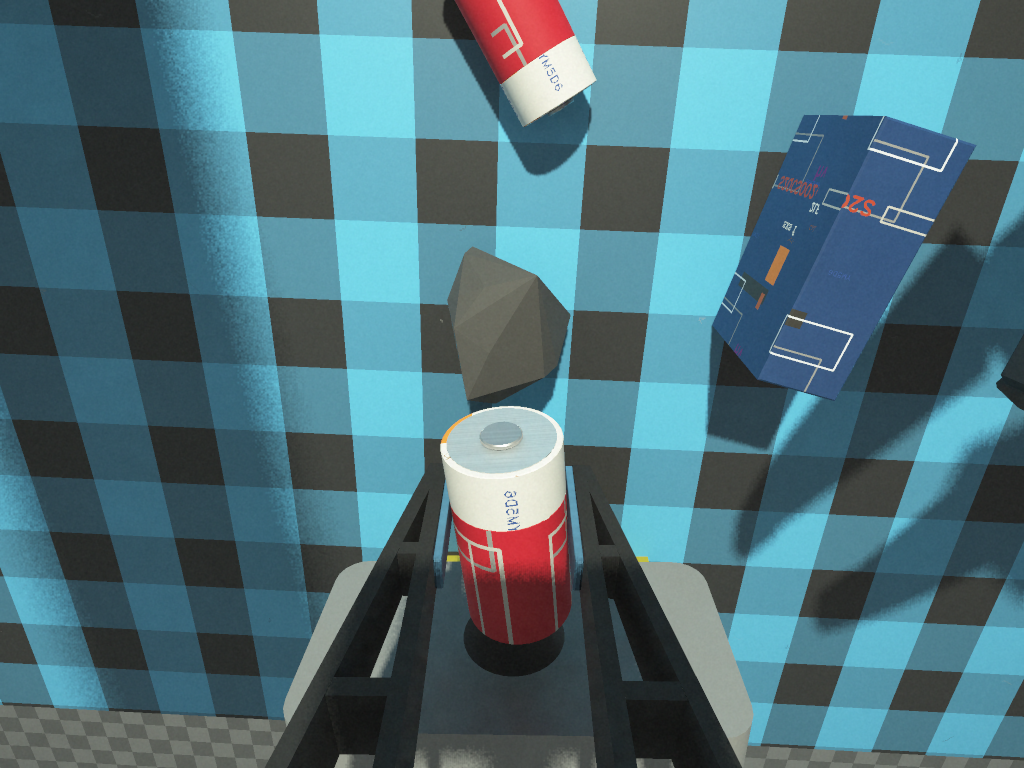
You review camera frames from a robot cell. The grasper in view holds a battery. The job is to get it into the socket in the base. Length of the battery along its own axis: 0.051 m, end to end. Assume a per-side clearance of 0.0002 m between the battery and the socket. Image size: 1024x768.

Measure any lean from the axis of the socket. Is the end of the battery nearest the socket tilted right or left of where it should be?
right
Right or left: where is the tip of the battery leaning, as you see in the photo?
right
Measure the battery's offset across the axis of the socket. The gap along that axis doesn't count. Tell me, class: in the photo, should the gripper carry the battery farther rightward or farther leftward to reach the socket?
It should carry it farther leftward.
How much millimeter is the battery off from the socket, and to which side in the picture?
1.8 mm to the right
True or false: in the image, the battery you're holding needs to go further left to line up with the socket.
True
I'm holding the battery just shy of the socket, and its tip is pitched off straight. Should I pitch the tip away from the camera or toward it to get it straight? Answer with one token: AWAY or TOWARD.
TOWARD
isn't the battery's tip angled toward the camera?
no
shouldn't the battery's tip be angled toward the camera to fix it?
yes
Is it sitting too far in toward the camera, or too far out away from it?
Too far in toward the camera
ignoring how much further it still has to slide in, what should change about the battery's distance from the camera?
make it farther
